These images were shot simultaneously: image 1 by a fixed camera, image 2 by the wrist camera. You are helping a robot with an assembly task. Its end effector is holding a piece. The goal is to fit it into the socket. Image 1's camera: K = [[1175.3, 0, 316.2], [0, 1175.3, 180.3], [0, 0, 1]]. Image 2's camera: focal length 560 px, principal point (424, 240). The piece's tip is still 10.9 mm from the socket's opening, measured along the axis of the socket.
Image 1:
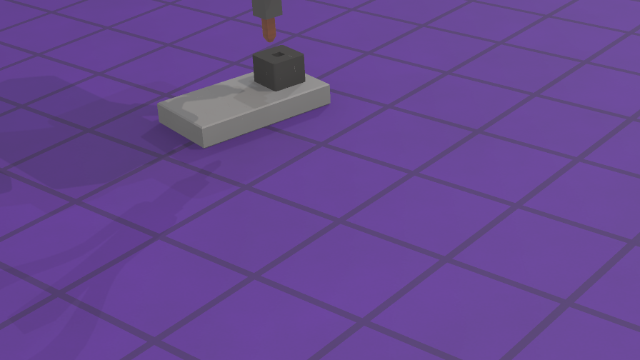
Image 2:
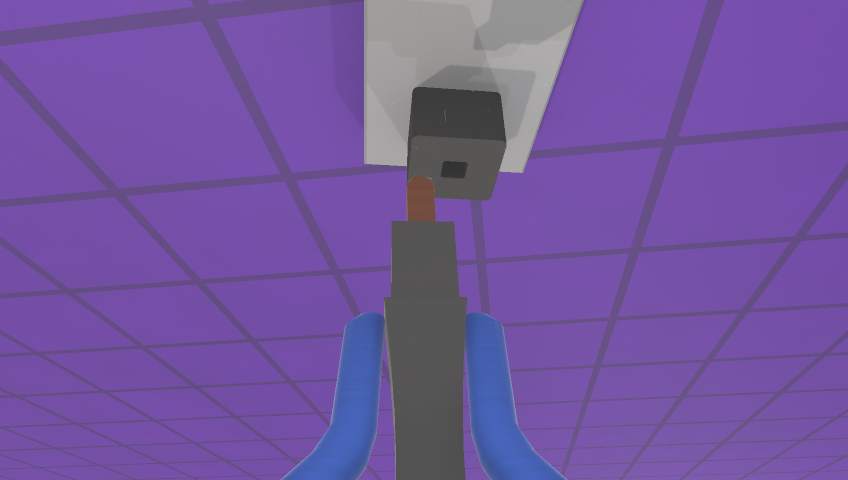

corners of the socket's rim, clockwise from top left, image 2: (443, 161), (467, 162), (464, 178), (440, 177)

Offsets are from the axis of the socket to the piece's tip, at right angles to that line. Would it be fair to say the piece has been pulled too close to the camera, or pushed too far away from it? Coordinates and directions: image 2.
pulled
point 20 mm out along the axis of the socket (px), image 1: (275, 13)
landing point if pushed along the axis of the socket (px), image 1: (271, 63)
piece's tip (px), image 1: (270, 41)

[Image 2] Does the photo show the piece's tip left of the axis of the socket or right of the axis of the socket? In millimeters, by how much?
left, 6 mm

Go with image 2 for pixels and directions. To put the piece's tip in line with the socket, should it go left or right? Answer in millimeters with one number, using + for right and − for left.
6
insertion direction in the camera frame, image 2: [0.00, -0.82, 0.57]
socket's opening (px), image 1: (278, 54)
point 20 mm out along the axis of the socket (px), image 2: (457, 254)
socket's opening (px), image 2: (454, 170)
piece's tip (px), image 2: (419, 179)
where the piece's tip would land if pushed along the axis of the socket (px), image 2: (419, 134)

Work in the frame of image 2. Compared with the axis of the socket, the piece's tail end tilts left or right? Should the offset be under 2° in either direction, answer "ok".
ok
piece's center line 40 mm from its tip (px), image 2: (426, 407)

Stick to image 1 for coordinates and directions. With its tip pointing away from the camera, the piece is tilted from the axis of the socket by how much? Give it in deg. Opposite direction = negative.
-1.2
